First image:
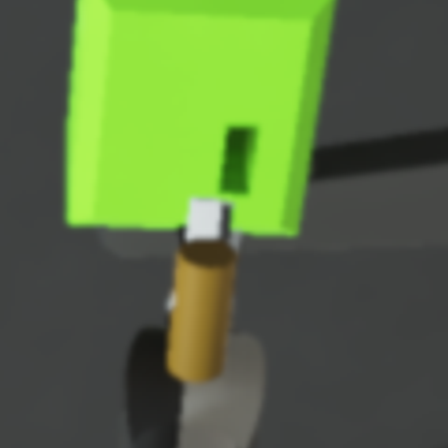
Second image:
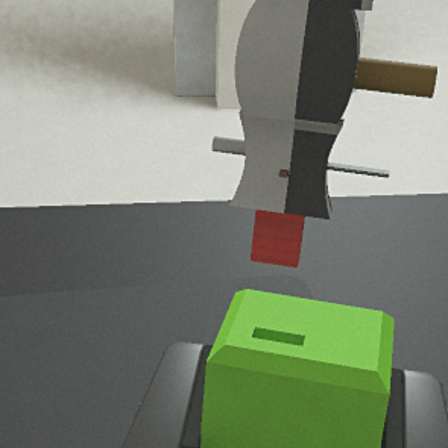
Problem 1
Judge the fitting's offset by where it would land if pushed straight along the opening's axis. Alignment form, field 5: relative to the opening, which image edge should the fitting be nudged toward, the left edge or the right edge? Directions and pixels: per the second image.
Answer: Right edge
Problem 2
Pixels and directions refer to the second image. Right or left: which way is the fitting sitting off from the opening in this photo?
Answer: left
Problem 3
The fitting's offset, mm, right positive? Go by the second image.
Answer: -1.6 mm
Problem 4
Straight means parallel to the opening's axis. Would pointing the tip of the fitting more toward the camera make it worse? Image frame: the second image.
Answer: Yes
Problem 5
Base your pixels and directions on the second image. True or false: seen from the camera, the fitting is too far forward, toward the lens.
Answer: False
